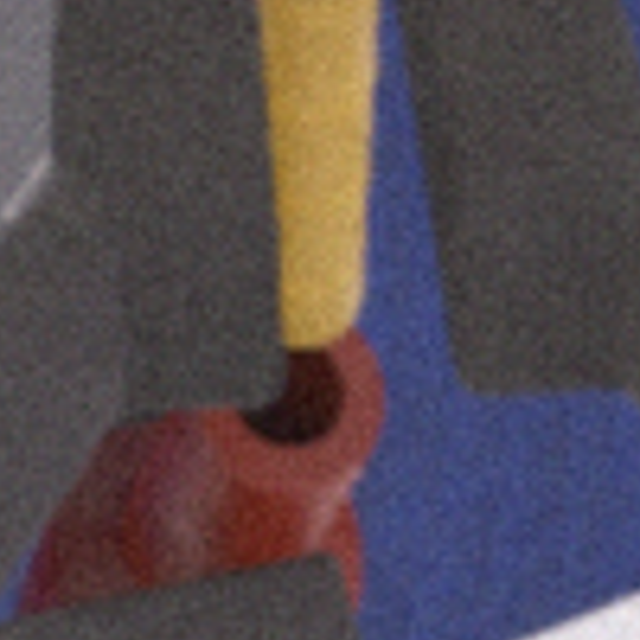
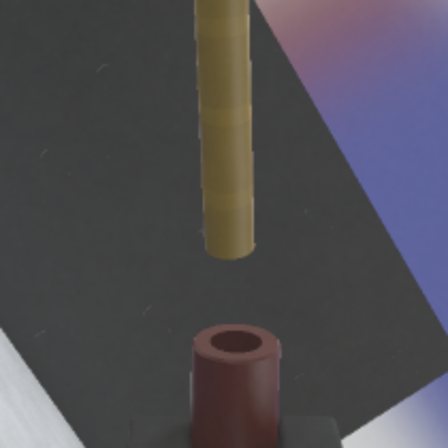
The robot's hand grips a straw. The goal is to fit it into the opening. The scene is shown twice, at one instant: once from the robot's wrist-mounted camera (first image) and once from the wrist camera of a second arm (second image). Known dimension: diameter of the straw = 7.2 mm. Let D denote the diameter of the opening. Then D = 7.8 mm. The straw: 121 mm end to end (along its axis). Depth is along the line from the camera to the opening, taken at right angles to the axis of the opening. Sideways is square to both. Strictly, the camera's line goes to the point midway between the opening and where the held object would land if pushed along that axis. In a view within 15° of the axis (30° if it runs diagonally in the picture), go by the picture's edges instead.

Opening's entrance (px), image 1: x=287, y=389
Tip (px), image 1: x=303, y=289
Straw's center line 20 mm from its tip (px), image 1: x=306, y=161
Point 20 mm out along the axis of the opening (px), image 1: x=342, y=279
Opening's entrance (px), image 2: x=236, y=341
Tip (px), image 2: x=229, y=246
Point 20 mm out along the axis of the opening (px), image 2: x=238, y=214
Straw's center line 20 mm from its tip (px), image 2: x=225, y=120
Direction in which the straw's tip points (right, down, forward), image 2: [0.05, 0.89, 0.45]
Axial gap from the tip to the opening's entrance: 16 mm
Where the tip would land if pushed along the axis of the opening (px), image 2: x=227, y=345
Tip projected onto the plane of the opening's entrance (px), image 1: x=262, y=374
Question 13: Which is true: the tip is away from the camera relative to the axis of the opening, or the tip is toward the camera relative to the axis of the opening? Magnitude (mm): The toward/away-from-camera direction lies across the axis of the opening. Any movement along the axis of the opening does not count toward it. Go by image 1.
0 mm
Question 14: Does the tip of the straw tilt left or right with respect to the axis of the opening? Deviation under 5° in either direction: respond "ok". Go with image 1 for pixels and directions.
Right
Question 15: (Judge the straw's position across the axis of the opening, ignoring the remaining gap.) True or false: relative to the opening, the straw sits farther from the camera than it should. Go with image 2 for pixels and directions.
False
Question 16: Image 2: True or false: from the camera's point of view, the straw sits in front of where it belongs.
True
